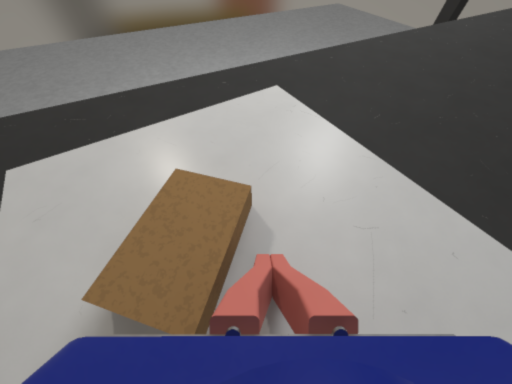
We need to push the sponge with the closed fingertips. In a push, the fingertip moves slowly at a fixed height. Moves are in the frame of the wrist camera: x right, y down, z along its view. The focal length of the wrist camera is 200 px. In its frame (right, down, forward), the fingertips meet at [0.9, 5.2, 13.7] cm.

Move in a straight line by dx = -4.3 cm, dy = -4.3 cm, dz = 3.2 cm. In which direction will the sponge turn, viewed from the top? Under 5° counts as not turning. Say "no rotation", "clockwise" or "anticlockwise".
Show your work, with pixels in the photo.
The push goes from [269, 268] to [216, 202].
In the photo, it goes mostly up.
The center of mass is at [187, 241]. Projected to the push's height, it's at [190, 245].
The push's line passes right of the center of mass.
Pushing up, right of the center of mass, turns it counterclockwise.
Answer: anticlockwise
